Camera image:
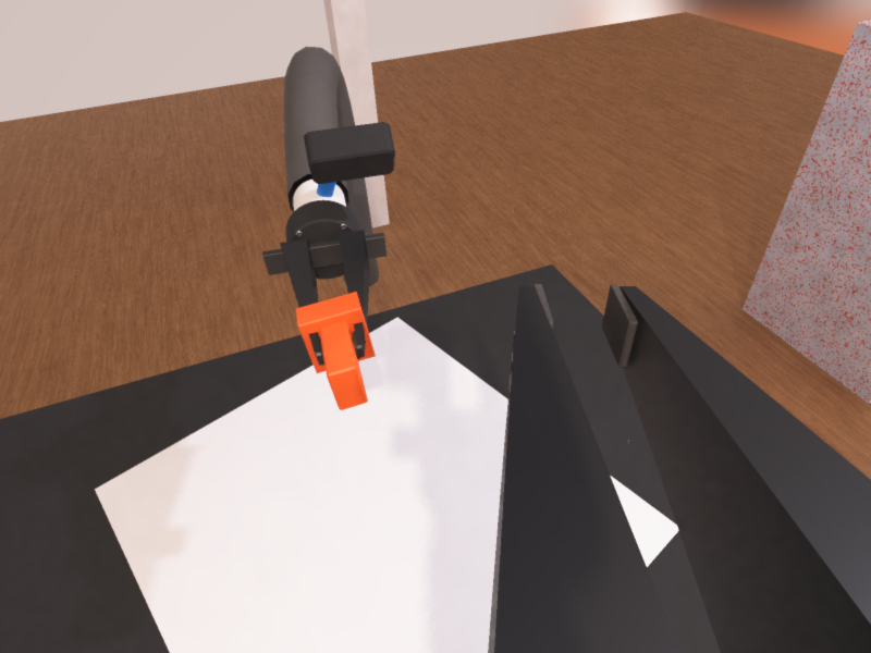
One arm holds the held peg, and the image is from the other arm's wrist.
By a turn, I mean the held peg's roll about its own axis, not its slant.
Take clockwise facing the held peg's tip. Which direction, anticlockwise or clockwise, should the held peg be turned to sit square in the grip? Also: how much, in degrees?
Clockwise, 6°
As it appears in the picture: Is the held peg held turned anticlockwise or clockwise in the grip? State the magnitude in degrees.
Anticlockwise, 6°
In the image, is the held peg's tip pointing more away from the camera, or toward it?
Toward
